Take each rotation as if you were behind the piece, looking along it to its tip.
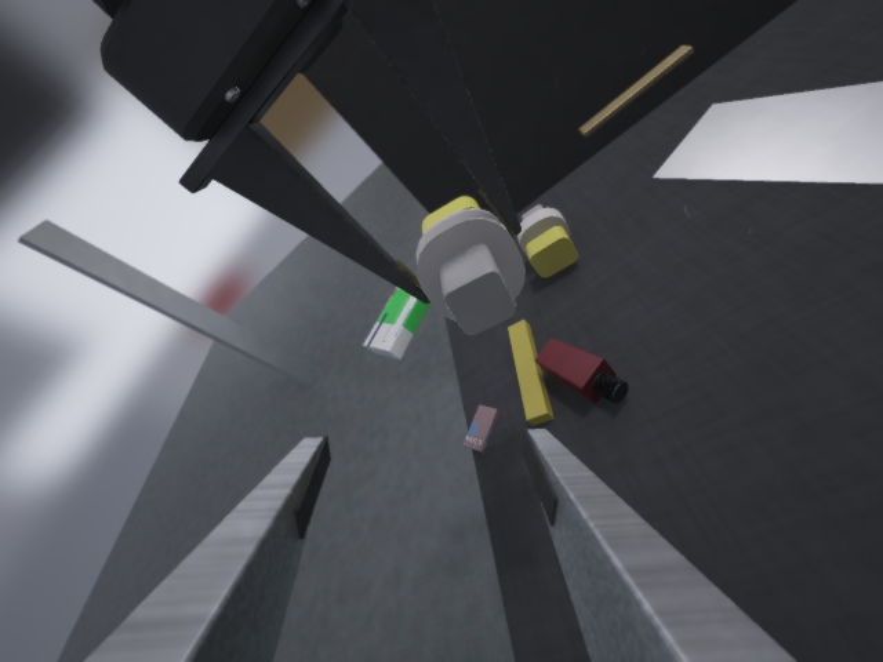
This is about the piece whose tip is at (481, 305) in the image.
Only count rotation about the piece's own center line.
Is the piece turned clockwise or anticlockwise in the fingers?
anticlockwise
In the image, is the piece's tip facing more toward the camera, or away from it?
toward
